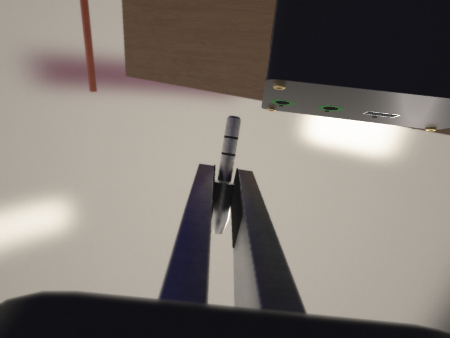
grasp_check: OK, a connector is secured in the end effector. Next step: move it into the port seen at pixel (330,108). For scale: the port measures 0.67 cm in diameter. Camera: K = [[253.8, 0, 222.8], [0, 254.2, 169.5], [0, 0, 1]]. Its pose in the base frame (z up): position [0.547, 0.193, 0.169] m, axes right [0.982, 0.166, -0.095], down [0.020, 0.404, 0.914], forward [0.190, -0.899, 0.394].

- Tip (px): (234, 116)
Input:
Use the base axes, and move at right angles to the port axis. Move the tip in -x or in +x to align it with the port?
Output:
+x
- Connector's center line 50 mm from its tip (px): (217, 224)
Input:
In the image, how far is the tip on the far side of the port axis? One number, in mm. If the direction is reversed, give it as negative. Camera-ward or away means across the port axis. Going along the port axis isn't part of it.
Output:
-14.1
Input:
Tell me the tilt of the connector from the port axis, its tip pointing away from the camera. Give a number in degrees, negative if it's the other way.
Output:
-1
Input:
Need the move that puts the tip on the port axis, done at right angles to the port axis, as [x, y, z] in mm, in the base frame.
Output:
[44.0, 4.7, 3.6]
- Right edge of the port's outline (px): (338, 109)
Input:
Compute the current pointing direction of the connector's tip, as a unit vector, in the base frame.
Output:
[0.12, -0.31, -0.94]
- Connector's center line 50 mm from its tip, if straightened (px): (218, 225)
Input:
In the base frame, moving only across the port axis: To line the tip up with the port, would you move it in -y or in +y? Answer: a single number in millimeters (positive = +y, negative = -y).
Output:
4.7
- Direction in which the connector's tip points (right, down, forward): [0.16, -0.98, -0.07]
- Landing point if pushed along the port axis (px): (238, 91)
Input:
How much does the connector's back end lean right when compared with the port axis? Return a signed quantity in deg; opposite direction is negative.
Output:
-1
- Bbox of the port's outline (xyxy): [323, 106, 338, 110]
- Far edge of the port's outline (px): (329, 109)
